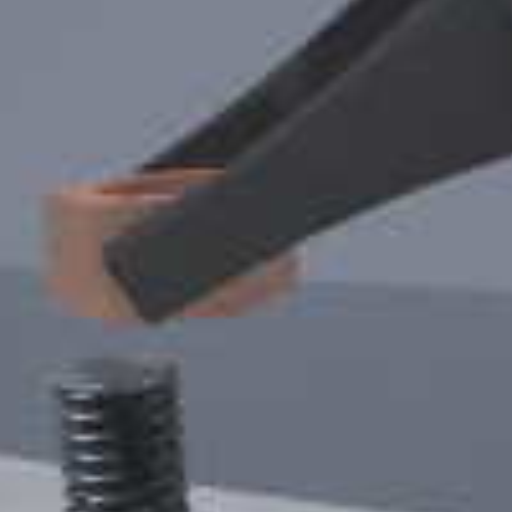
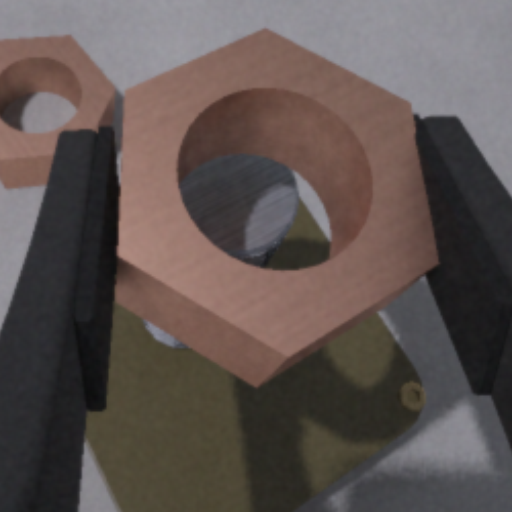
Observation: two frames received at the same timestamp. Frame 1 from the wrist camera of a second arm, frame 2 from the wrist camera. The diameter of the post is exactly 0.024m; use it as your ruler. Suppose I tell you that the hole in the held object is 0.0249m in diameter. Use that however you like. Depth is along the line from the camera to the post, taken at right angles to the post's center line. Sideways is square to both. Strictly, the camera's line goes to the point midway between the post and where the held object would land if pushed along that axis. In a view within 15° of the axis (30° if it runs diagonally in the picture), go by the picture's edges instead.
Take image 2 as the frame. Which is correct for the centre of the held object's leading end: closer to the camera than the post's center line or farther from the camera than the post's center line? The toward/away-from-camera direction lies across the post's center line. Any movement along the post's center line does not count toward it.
Closer
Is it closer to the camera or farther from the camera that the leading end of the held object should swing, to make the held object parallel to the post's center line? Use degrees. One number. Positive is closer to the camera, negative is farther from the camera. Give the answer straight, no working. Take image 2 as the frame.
+0.6
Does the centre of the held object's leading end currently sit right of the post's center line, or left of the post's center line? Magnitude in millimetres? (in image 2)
Right, 5.0 mm
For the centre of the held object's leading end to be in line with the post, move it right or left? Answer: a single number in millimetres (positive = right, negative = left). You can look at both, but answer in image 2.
-5.0
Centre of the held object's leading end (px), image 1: (174, 297)
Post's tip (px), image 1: (114, 368)
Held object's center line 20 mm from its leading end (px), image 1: (165, 187)
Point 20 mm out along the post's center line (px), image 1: (105, 259)
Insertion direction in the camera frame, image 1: [0.06, 0.97, 0.23]
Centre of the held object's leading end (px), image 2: (248, 229)
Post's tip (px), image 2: (233, 188)
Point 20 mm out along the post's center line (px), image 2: (256, 135)
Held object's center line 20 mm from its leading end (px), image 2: (275, 174)
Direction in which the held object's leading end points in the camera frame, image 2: [-0.10, 0.50, 0.86]
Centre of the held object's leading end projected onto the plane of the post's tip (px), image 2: (234, 256)
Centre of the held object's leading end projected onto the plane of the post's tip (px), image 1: (179, 364)
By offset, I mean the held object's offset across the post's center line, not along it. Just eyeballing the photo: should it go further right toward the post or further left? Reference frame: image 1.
It should go further left.
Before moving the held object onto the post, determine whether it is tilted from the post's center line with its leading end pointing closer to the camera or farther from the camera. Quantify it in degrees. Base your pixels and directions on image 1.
Farther, 1.3 degrees
